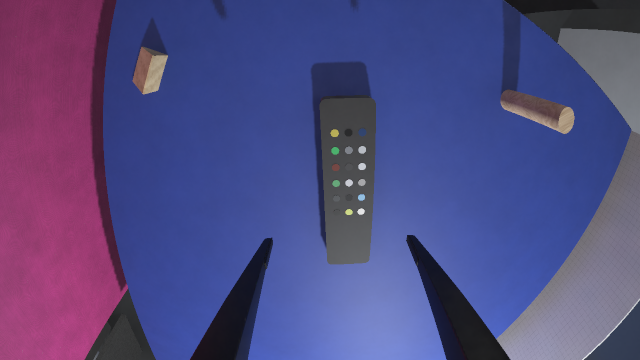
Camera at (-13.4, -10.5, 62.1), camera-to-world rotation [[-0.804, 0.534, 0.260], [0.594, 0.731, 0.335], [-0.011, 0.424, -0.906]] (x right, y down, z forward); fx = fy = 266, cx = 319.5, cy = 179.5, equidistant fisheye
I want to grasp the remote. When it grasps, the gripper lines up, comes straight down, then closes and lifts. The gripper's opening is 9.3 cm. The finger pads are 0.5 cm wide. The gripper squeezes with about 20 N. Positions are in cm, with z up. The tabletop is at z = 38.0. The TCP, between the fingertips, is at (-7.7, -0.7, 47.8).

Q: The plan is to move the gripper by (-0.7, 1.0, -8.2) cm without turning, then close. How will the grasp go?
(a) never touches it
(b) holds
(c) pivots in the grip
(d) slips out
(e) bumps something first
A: b

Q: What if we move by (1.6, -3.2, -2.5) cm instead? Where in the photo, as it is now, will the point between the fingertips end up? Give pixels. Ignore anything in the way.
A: (296, 201)

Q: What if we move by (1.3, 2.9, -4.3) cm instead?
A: (344, 238)
